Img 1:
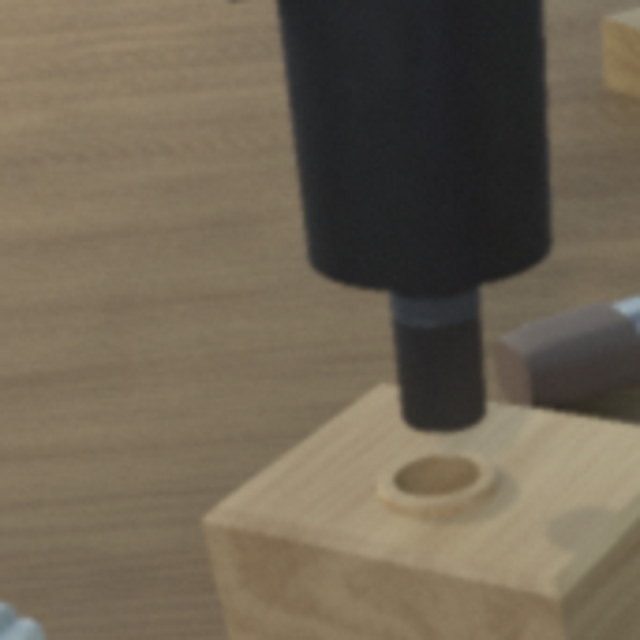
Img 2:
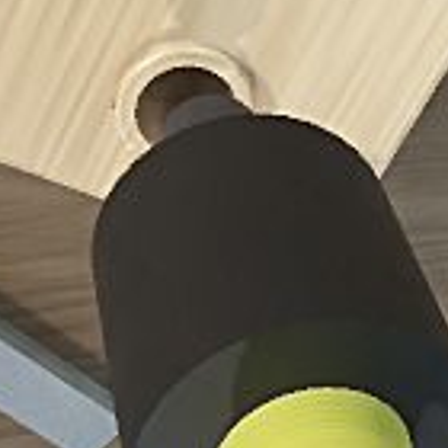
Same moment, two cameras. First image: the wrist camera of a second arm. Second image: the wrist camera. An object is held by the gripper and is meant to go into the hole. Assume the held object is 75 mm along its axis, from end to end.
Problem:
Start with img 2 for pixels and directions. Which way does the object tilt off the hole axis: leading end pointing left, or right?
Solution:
left
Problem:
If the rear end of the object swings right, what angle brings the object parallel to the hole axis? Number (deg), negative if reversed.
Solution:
-2.6
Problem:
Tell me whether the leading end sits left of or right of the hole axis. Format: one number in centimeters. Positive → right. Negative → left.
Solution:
0.2
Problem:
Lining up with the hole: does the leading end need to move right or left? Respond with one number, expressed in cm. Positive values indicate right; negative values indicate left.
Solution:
-0.2
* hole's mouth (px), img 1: (437, 475)
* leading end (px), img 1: (444, 415)
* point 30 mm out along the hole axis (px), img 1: (400, 208)
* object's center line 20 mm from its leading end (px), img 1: (429, 235)
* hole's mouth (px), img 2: (186, 112)
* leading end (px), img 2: (209, 137)
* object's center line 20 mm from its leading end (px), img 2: (246, 256)
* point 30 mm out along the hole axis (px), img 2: (221, 293)
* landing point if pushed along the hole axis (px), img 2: (202, 103)
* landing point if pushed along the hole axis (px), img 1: (451, 470)
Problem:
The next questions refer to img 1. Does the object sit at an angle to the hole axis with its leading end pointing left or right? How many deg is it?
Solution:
2.6 deg left
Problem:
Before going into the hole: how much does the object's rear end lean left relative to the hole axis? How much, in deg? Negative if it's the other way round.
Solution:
-2.6
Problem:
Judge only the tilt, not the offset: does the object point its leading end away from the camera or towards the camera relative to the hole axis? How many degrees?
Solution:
0.2 deg towards
